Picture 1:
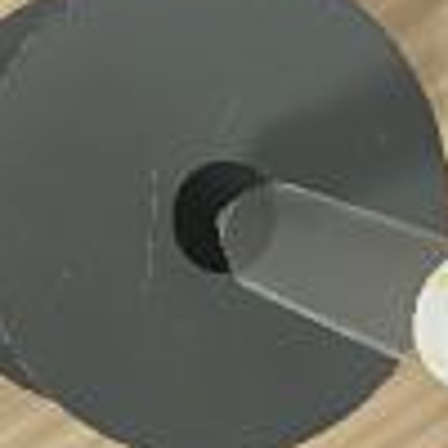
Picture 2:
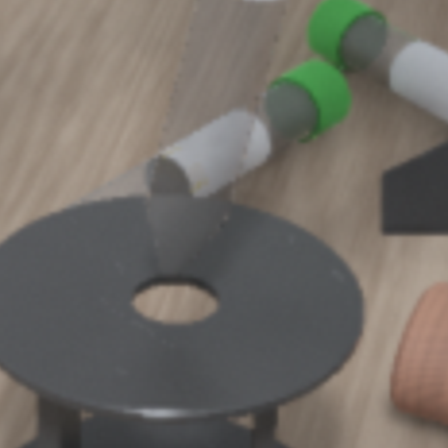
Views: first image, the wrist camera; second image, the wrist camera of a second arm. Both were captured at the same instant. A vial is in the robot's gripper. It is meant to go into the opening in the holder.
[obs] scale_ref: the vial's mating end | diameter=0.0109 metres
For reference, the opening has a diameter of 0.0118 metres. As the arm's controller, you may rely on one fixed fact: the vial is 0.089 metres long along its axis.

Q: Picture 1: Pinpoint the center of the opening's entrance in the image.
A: (225, 217)

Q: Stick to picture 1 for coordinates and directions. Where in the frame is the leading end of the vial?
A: (229, 219)

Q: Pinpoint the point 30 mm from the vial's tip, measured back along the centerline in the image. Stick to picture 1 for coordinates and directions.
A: (382, 282)

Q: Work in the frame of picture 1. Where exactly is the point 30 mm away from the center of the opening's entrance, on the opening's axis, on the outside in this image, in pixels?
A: (333, 229)

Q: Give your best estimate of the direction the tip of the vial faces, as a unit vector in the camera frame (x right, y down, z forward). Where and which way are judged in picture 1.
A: [-0.40, 0.00, 0.92]

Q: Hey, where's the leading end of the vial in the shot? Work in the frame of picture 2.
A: (170, 270)

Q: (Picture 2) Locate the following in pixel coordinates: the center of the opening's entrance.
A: (175, 298)

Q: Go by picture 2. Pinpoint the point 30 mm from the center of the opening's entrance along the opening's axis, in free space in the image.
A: (181, 104)

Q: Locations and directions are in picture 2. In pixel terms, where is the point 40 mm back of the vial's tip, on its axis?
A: (240, 6)

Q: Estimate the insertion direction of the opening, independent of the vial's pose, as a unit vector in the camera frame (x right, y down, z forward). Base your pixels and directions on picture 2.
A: [0.06, 0.85, 0.53]

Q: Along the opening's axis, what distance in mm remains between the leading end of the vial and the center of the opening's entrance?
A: 5.2 mm

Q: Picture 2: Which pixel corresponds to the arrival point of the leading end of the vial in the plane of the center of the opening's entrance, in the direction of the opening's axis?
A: (169, 302)

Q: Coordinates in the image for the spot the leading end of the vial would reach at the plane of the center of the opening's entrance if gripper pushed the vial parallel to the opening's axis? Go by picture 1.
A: (212, 218)

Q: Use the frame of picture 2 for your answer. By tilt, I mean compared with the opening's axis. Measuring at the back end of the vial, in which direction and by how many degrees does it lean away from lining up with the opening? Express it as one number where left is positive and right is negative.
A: -11.2°

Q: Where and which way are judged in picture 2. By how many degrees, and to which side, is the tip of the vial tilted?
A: 11.2° to the left

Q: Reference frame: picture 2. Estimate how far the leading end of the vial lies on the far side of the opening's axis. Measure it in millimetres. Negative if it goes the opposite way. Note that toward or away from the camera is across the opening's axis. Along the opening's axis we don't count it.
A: -1.1

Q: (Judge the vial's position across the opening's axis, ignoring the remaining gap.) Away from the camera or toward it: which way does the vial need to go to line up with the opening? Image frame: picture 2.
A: away

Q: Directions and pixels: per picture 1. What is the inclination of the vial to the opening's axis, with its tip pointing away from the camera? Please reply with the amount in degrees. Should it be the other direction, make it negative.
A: -8.6

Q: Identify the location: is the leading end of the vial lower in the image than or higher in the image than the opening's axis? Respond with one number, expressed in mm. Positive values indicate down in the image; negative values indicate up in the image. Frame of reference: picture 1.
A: 0.2

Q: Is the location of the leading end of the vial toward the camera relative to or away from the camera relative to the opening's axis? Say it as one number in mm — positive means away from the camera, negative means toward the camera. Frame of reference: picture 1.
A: -1.3

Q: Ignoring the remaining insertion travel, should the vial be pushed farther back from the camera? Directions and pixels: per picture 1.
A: Yes.
